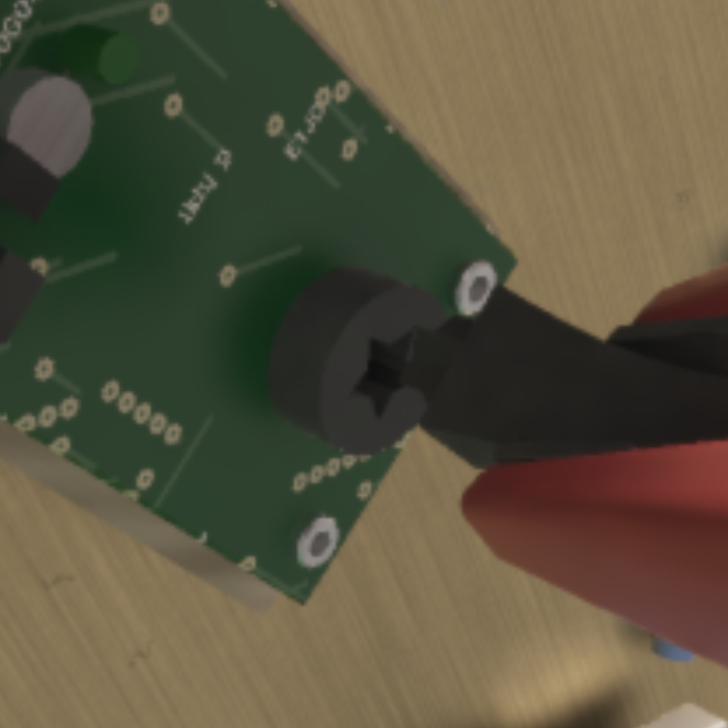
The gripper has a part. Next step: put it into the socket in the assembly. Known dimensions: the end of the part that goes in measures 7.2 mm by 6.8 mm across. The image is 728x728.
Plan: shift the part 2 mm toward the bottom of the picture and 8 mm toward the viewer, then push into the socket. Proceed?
Not yet. That move goes the wrong way. Tilt the part's tail end 2° toward the bottom of the picture, pivoting on its tip. Roll it 2° clockwise, as seen from its tail end. Shift the part 2 mm toward the bottom of the picture and 8 mm away from the viewer. Then slide it straight in.
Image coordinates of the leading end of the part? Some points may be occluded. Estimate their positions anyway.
(429, 357)
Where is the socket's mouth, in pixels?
(385, 372)
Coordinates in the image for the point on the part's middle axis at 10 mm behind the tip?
(541, 396)
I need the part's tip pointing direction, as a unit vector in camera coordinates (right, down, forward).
[-0.55, -0.31, 0.78]
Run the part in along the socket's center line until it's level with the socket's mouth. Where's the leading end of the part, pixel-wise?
(337, 319)
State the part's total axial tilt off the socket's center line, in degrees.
2
